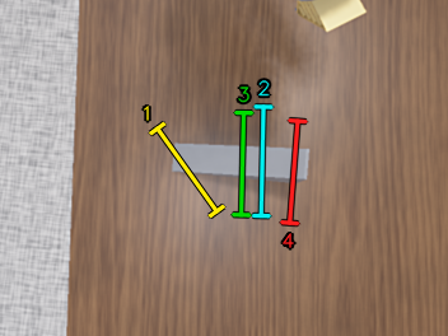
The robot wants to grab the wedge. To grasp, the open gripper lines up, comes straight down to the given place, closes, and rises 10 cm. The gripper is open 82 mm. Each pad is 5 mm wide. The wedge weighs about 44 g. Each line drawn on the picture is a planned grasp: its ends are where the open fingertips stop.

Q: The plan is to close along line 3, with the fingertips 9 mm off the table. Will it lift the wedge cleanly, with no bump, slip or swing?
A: Yes.
